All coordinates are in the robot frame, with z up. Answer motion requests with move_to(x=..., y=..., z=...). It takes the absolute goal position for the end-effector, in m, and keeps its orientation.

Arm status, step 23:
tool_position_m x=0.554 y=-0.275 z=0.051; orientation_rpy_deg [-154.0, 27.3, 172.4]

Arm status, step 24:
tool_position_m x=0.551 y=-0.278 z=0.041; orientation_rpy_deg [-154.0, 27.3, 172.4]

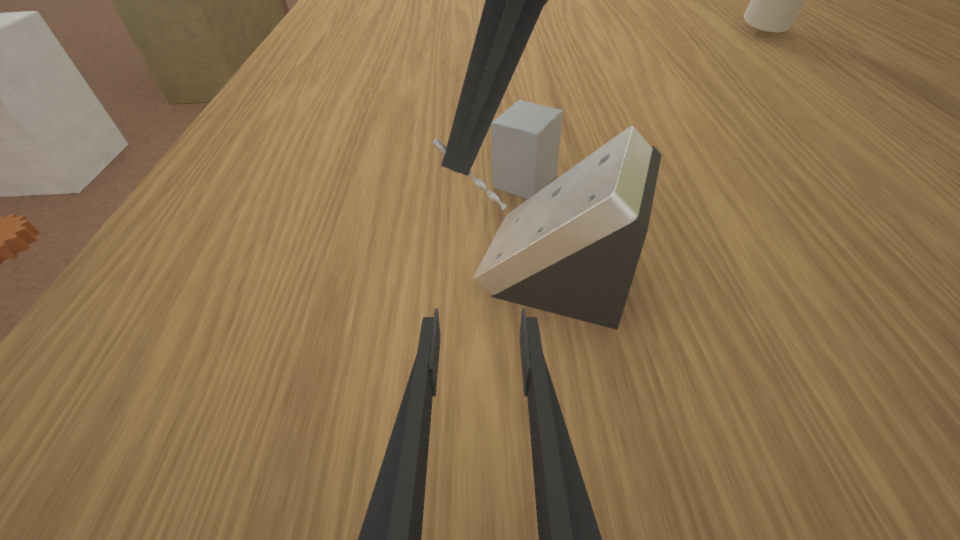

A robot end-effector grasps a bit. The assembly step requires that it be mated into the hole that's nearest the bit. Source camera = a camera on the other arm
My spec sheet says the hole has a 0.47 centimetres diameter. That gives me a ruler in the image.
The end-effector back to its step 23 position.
move_to(x=0.554, y=-0.275, z=0.051)
